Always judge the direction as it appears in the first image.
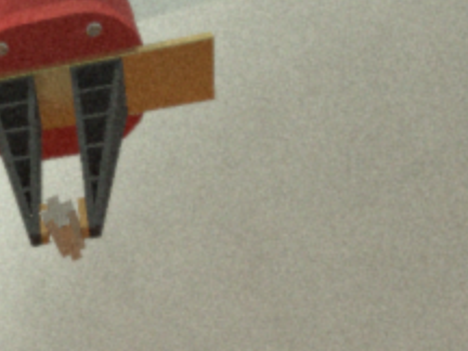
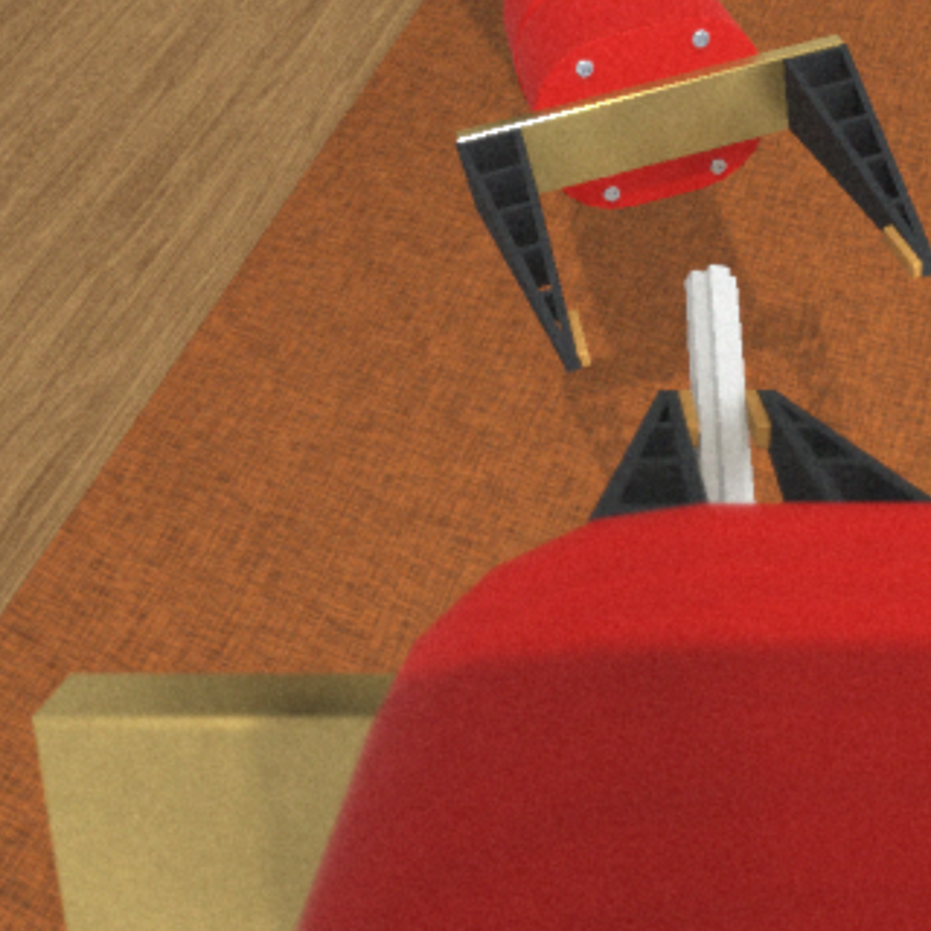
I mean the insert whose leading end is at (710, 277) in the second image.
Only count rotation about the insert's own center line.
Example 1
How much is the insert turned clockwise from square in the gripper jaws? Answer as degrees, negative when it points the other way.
-16.6

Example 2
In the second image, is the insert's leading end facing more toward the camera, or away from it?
away
